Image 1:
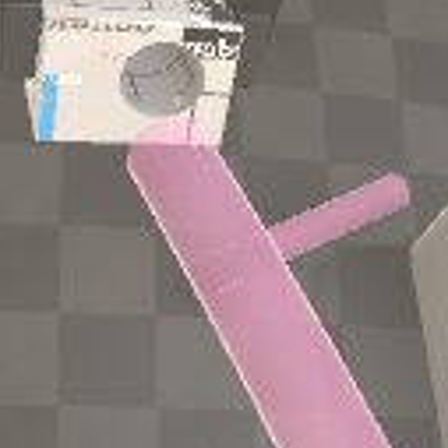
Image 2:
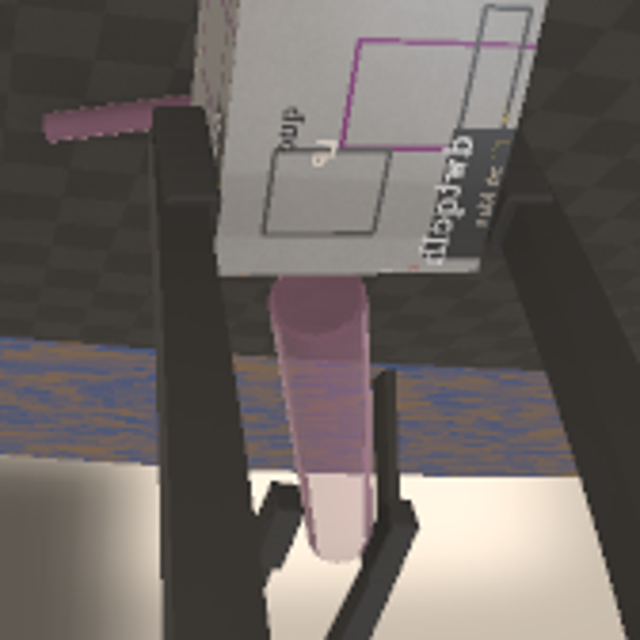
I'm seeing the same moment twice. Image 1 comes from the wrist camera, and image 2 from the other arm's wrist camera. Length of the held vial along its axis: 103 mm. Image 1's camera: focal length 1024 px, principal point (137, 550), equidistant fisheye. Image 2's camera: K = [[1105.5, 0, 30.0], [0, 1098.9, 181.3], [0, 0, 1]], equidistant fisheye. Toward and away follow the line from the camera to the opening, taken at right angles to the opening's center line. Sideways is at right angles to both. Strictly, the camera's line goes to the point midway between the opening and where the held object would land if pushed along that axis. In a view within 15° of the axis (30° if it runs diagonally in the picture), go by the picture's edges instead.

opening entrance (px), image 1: (162, 80)
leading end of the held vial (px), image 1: (164, 146)
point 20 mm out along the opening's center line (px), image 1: (183, 128)
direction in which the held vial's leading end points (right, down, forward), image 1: [-0.38, -0.87, 0.31]
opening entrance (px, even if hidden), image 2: (359, 222)
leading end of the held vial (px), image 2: (317, 296)
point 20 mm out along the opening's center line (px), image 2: (336, 326)
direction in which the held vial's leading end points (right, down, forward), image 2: [-0.27, -0.63, -0.73]
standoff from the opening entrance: 18 mm
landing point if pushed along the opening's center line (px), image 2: (335, 202)
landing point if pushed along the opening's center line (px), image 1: (147, 102)

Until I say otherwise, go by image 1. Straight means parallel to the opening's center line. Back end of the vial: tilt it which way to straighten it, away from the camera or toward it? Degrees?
Toward the camera, 21°

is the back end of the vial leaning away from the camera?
yes

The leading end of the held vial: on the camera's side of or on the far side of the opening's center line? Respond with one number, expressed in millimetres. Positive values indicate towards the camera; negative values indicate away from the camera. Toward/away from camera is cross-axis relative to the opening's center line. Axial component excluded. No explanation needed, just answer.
-3

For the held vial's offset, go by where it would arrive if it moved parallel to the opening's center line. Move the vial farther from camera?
No

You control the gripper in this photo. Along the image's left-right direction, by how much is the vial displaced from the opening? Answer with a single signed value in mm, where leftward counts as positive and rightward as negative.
+4 mm

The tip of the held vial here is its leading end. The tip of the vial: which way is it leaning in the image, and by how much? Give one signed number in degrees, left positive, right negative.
7°

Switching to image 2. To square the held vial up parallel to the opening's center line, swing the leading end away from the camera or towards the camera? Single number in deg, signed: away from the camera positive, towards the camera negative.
20
